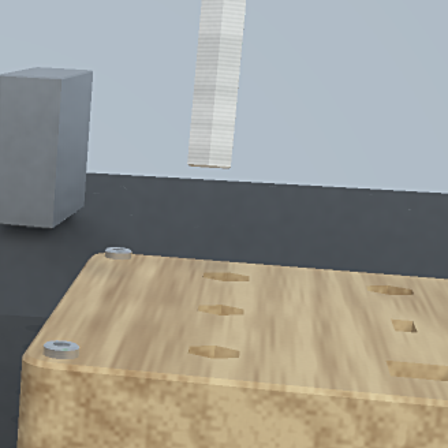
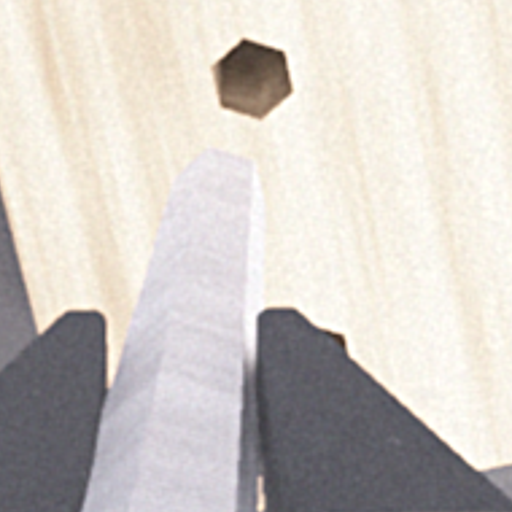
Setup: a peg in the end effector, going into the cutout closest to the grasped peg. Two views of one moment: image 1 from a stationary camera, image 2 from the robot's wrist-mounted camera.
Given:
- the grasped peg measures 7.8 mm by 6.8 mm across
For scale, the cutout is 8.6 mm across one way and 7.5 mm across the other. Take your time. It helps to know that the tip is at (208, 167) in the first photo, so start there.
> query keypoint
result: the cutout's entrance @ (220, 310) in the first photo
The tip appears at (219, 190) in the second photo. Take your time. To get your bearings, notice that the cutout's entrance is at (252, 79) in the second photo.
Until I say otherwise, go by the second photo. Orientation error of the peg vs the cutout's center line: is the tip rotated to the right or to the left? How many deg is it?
right, 1°
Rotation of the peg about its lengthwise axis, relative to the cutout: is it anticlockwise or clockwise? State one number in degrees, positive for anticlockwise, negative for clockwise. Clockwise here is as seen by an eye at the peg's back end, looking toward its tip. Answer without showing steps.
1
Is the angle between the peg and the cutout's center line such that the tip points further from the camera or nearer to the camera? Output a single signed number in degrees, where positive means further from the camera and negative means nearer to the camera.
7
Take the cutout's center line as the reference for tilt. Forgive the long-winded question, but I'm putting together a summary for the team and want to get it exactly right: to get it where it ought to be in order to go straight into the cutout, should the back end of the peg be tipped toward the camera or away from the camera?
Away
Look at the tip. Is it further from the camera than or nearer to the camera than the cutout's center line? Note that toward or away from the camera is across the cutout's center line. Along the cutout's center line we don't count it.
further
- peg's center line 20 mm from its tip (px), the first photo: (220, 39)
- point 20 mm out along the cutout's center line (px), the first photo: (232, 189)
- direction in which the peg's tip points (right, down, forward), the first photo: [-0.07, 0.99, 0.13]
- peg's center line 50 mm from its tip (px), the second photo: (192, 364)
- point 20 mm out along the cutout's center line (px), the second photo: (257, 138)
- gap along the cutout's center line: 23.6 mm
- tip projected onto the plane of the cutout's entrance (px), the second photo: (218, 114)
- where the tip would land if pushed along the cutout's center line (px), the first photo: (196, 311)
